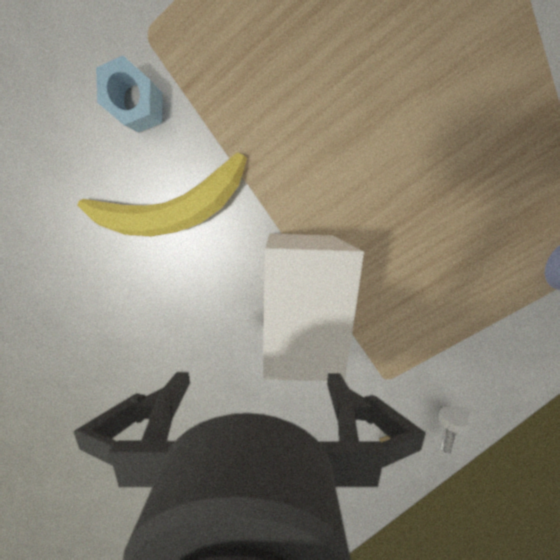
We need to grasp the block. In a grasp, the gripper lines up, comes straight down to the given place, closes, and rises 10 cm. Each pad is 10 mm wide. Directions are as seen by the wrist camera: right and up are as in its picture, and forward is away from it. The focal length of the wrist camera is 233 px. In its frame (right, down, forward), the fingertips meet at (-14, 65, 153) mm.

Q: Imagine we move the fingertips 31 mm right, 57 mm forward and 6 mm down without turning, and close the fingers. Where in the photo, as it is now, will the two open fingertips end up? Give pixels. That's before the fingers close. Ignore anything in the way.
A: (248, 357) and (348, 358)

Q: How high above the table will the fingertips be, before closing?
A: 51 mm

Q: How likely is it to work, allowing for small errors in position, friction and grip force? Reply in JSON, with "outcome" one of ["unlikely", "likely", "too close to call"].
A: {"outcome": "too close to call"}

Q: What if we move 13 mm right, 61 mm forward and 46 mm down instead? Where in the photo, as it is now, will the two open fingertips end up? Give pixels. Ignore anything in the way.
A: (229, 399) and (327, 400)

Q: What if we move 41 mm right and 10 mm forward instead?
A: (253, 371) and (382, 373)

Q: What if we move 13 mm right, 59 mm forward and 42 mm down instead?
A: (229, 396) and (327, 397)

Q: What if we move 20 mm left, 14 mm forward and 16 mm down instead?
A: (169, 391) and (295, 392)
